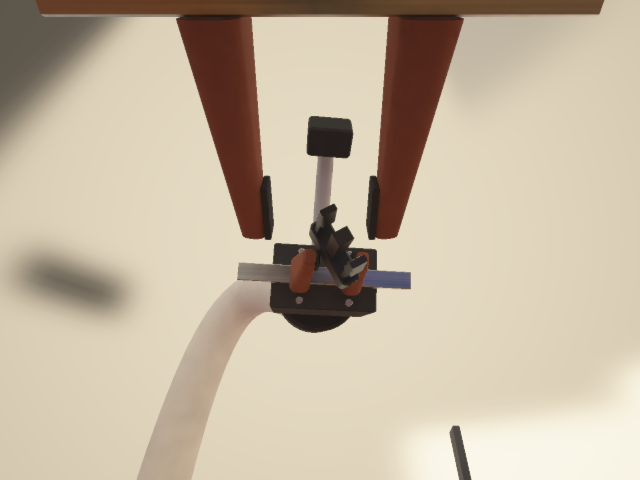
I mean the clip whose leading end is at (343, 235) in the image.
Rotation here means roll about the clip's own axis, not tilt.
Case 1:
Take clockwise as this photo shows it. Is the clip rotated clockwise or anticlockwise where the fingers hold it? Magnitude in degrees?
31 deg anticlockwise
